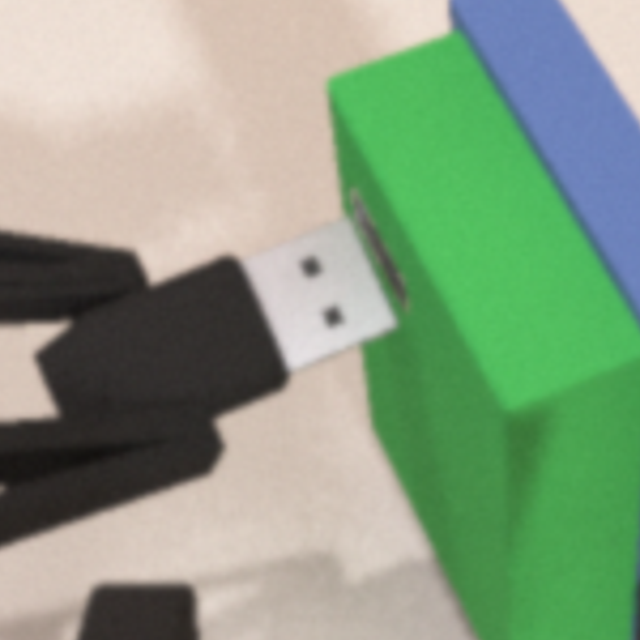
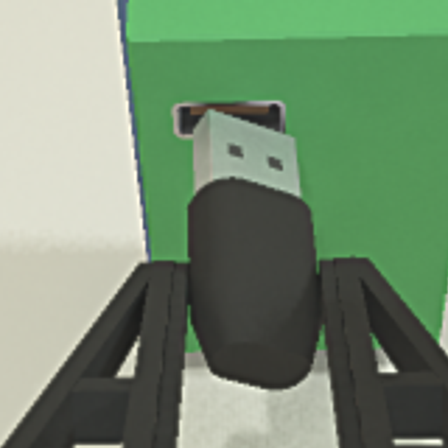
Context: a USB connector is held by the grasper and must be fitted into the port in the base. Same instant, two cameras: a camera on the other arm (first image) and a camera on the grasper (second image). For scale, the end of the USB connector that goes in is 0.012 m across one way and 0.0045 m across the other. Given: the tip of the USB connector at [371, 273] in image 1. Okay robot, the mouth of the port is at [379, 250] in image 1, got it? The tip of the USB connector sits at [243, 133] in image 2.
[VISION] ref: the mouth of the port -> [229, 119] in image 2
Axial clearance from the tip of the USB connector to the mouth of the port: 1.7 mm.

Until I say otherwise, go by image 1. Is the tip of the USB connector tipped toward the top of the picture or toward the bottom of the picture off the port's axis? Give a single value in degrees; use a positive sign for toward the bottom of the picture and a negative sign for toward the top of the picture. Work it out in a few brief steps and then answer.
Tip at [371, 273]
30 mm back along its center line: [90, 391]
If it were straight, that would be at [86, 383]
The difference has a component of 9.0 px toward the bottom of the picture
At about 10.38 px/mm, that's 9.0 / 10.38 = 0.9 mm
Its rear end leans asin(0.9 / 30) = 2° that way, so its tip points toward the top of the picture
Final answer: -2
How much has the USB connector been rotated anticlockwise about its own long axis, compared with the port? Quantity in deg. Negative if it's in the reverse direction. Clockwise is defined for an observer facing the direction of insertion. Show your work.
Across its tip, its midline runs from [346, 218] to [395, 328]
Matched to the port, that would run from [345, 230] to [397, 317]
So it's rolled about 29° clockwise
Final answer: -29
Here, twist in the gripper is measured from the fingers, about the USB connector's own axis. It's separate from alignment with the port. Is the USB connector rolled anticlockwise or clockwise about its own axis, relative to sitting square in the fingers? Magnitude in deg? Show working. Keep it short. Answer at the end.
Across its tip, its midline runs from [346, 218] to [395, 328]
Square in the fingers, that would run from [345, 230] to [397, 317]
So it's rolled about 29° clockwise
Final answer: clockwise, 29 degrees
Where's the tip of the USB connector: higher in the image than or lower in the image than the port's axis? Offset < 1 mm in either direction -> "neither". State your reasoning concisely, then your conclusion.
Tip at [371, 273], port at [379, 250]
Gap along the axis ≈ 1.7 mm
Pushed straight in, it lands at [387, 267]
Its miss has a component of 18.7 px toward the bottom of the picture
Scale that way ≈ 10.07 px/mm
Offset = 18.7 / 10.07 = 1.9 mm
Final answer: lower
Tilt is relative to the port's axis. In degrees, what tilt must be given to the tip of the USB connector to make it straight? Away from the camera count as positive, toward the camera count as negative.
-2°
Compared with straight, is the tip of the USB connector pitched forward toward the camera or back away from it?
The tip is pitched back away from the camera.
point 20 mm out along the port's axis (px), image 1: [192, 322]
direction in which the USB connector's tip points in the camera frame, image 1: [0.90, -0.39, 0.21]
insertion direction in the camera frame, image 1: [0.91, -0.36, 0.18]
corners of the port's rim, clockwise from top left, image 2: [176, 106], [281, 103], [281, 132], [179, 134]
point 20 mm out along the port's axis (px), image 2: [230, 249]
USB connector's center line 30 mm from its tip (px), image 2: [258, 338]
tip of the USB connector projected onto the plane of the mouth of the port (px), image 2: [243, 123]
